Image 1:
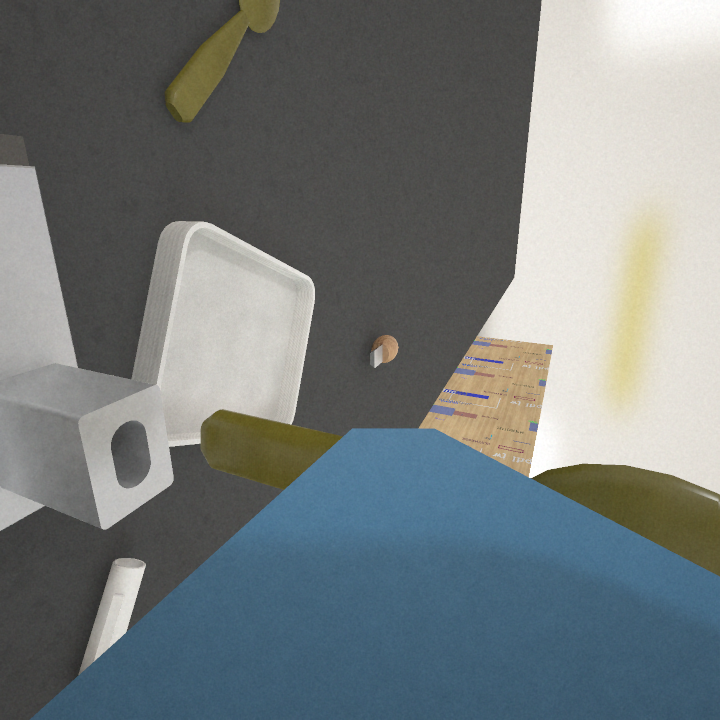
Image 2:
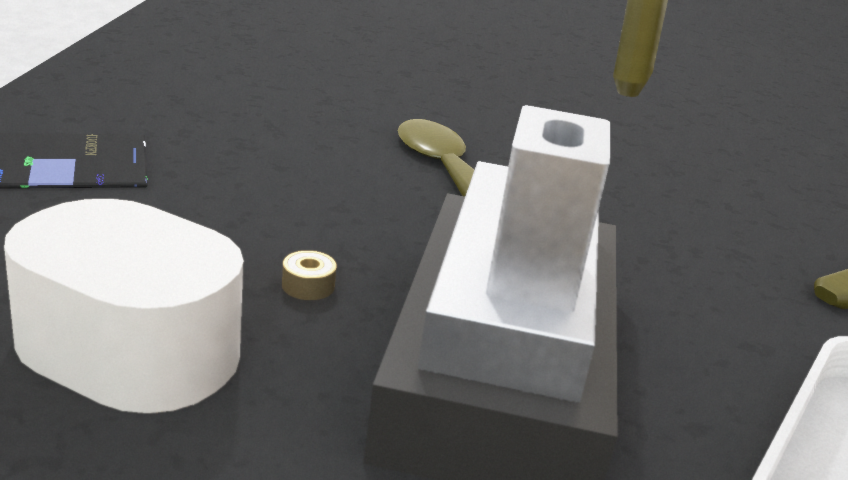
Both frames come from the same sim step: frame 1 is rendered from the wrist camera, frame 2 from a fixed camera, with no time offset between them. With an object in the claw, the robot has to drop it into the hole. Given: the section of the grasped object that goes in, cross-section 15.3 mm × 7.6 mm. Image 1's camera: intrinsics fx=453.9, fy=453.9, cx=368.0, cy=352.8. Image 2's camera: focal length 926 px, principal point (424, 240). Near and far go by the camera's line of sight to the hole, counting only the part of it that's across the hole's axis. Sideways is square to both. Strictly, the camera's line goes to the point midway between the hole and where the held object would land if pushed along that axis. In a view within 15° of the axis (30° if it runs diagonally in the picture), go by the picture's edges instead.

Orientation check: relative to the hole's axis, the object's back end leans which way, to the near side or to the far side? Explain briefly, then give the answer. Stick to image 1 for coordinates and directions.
If it were straight, the object would be seen about 51° from end-on
It's seen about 48° from end-on
Its back end leans 51 - 48 = 3° to the near side, so its leading end points to the far side
Answer: near side
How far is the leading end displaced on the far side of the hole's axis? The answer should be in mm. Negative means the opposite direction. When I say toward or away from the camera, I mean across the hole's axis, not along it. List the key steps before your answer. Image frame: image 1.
Image 1: leading end at (207, 435), hole at (131, 454)
Image 2: leading end at (629, 91), hole at (563, 133)
Let g be the gap along the axis, d the offset away from image 1's camera, and s the offset downward in image 1
s ≈ -9.1 mm
In image 1 it looks 14.4 mm out along the axis: 0.69 g + 0.72 d + 0.04 s = 14.4
In image 2 it looks 11.9 mm out along the axis: 0.94 g - 0.21 d - 0.27 s = 11.9
Solving: g = 12.0 mm, d = 9.0 mm
Answer: 9.0
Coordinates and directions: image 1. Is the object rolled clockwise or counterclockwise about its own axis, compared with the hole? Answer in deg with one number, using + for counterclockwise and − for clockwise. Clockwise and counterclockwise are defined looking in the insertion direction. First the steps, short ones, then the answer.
Across its leading end, its midline runs from (207, 453) to (207, 418)
Matched to the hole, that would run from (209, 451) to (205, 419)
So it's rolled about 10° clockwise
Answer: -10
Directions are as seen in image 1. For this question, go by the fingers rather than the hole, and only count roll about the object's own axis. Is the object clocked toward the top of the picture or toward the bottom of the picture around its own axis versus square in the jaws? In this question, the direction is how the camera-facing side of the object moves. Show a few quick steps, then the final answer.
Across its leading end, its midline runs from (207, 453) to (207, 418)
Square in the fingers, that would run from (209, 452) to (205, 419)
So it's rolled about 8° toward the top of the picture
Answer: up
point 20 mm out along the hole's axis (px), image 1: (195, 474)
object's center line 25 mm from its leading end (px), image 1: (288, 457)
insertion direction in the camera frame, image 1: [-0.91, -0.13, 0.38]
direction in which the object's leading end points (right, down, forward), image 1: [-0.90, -0.12, 0.42]
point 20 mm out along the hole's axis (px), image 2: (581, 48)
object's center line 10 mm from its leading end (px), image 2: (638, 47)
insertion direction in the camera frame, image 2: [-0.12, 0.87, 0.47]
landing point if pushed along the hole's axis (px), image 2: (617, 140)
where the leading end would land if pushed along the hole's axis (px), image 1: (171, 426)
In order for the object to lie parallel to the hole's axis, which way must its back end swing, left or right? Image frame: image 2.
right
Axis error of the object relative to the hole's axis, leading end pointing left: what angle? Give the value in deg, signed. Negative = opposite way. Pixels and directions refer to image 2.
-2
